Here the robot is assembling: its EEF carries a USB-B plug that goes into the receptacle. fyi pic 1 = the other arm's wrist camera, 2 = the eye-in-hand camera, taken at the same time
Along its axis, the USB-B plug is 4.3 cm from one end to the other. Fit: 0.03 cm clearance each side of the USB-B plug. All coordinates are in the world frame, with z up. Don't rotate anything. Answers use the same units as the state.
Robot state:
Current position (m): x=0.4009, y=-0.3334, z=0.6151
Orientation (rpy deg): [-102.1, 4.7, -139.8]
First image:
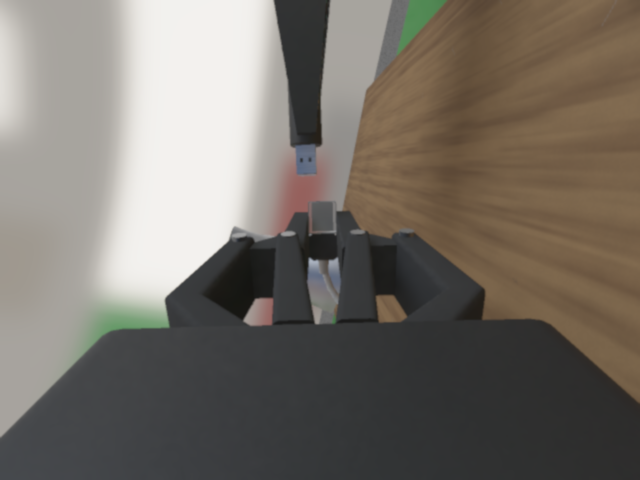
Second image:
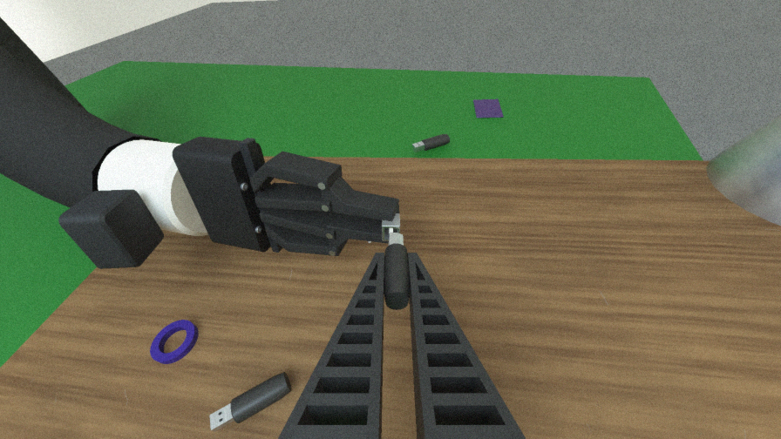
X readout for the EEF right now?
0.4009

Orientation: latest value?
[-102.1, 4.7, -139.8]
